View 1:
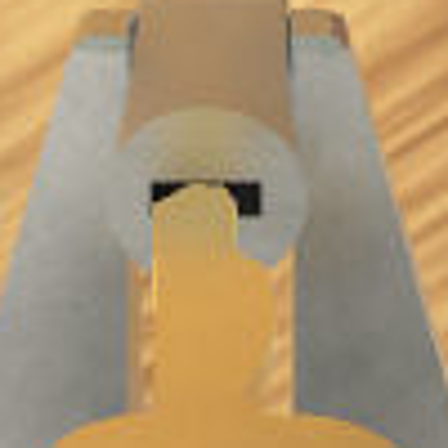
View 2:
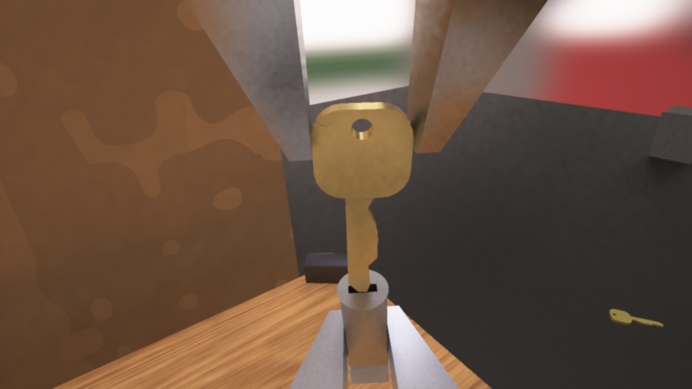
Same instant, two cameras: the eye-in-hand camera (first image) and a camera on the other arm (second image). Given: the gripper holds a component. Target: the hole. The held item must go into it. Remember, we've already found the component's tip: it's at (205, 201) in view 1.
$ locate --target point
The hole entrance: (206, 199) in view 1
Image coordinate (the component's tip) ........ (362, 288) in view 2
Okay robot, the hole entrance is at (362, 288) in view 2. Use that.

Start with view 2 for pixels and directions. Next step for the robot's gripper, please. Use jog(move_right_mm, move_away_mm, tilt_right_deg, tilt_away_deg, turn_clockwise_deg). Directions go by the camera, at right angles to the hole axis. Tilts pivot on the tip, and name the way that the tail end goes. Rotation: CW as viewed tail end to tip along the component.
jog(0.0, 0.0, -3, -1, -1)
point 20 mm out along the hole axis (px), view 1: (199, 362)
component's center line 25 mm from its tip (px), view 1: (220, 408)
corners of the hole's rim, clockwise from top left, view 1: (149, 180), (262, 181), (262, 217), (150, 217)
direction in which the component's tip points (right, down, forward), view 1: [0.00, -0.27, 0.96]
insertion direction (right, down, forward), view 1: [0.05, -0.29, 0.96]
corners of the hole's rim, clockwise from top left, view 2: (348, 285), (376, 283), (377, 291), (348, 293)
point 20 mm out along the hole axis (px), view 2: (357, 226)
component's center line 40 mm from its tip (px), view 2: (361, 141)
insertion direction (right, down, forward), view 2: [0.08, 0.82, 0.57]
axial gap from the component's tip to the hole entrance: 0.0002 m
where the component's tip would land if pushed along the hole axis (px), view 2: (362, 288)
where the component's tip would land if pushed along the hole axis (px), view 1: (206, 199)
